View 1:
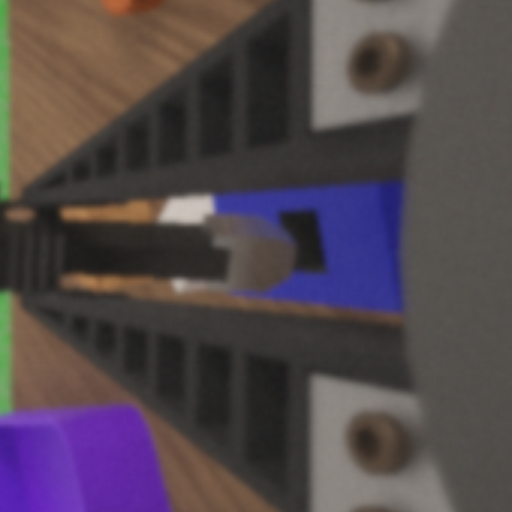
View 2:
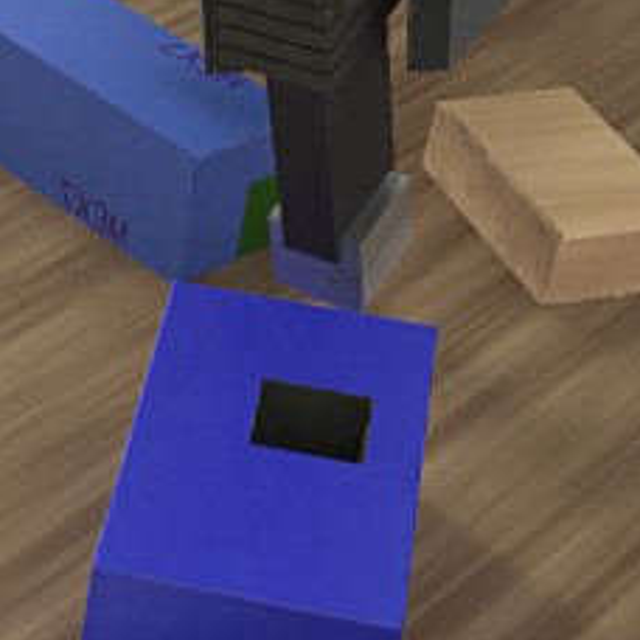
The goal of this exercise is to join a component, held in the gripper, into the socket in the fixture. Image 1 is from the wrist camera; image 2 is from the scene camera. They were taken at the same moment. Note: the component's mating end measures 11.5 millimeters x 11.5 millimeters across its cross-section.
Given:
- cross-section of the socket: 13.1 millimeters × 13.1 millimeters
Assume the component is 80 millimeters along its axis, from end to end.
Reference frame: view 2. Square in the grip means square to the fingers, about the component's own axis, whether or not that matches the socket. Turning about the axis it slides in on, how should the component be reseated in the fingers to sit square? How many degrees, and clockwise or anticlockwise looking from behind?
23.4 degrees anticlockwise
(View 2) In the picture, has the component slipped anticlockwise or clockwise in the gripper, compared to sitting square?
clockwise
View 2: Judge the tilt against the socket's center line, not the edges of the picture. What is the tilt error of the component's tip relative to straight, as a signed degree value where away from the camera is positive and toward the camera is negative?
+16.8°
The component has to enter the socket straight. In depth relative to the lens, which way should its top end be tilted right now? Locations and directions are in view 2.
Away from the lens
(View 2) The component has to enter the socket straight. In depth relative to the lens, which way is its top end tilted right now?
Toward the lens
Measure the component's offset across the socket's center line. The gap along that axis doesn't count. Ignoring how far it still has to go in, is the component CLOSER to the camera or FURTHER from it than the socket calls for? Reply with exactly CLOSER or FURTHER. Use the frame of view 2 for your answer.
FURTHER
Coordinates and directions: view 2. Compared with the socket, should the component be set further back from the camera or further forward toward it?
Further forward
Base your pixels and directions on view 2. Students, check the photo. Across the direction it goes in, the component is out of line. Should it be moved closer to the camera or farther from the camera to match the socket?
Closer
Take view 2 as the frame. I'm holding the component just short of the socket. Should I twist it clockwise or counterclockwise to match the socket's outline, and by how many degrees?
Counterclockwise, 22.1 degrees.
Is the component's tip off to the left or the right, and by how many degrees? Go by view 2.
The right, 11.0°
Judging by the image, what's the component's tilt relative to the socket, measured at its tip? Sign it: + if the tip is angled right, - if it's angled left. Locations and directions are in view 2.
11.0°
